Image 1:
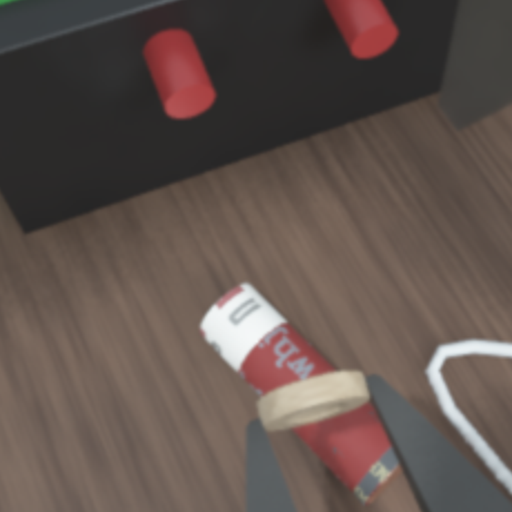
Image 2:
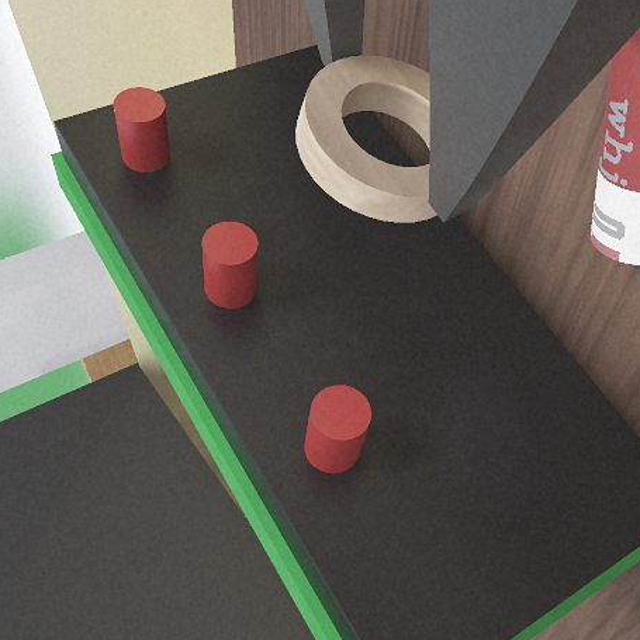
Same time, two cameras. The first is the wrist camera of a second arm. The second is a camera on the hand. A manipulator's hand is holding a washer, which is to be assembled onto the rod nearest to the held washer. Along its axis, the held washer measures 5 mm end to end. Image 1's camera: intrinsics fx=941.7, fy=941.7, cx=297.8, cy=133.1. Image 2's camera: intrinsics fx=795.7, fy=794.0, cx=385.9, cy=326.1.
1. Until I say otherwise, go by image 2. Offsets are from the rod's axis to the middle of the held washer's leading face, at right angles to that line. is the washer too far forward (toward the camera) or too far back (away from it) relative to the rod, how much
too far forward, 2.6 mm
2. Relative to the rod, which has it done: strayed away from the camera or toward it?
toward
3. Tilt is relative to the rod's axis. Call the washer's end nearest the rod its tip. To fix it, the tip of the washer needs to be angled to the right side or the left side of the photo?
It needs to be angled to the right side.
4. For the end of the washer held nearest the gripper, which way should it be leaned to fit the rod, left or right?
left
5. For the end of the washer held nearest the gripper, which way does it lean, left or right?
right
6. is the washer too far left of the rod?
yes
